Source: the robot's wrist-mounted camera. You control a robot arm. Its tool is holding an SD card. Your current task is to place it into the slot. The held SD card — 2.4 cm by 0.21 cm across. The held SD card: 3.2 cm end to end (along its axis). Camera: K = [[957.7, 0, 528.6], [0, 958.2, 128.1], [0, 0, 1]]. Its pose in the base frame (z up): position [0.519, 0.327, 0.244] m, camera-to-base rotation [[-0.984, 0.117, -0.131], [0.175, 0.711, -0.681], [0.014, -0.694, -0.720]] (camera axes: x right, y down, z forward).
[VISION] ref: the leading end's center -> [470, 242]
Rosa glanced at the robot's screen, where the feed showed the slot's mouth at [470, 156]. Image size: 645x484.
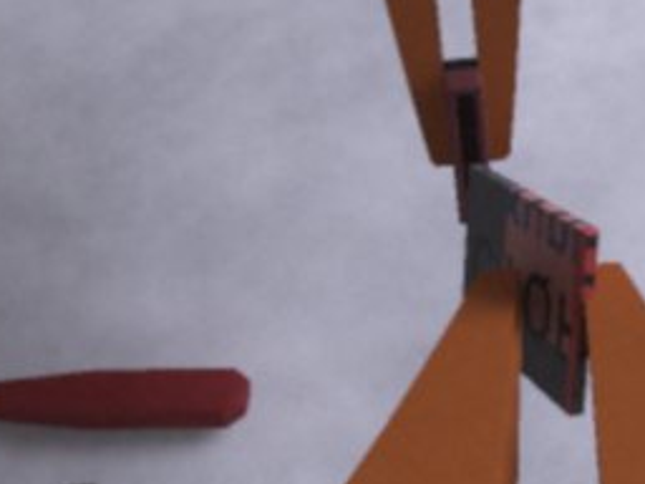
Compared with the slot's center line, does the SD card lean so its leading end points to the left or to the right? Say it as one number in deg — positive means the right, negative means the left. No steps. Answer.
-23.8

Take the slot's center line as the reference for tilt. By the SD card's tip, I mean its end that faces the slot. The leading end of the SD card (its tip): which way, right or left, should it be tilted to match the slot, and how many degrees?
Right, 23.8°

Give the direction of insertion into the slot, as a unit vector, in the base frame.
[-0.07, -0.88, -0.47]

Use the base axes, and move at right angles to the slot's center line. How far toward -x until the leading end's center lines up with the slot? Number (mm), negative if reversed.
+1.4

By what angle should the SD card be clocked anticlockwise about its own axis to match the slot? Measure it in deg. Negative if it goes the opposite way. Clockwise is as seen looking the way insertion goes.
+9.8

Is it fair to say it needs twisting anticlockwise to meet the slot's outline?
Yes

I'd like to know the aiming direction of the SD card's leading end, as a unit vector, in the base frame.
[0.34, -0.82, -0.47]

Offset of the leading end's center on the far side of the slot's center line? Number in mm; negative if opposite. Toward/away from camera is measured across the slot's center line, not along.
-4.7

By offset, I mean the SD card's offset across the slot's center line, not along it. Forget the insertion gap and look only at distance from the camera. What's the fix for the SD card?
Move it away from the camera.

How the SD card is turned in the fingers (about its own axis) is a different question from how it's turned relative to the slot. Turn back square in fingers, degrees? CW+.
-9.4°

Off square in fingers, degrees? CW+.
+9.4°

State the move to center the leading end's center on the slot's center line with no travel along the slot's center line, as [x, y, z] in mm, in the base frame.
[-1.4, 2.3, -4.1]
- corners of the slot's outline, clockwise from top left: [454, 96], [474, 94], [486, 214], [467, 216]
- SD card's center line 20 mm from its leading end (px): [536, 290]
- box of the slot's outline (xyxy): [454, 94, 486, 216]
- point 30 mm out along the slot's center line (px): [476, 214]
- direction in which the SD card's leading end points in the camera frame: [-0.48, -0.22, 0.85]
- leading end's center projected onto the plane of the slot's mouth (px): [461, 135]
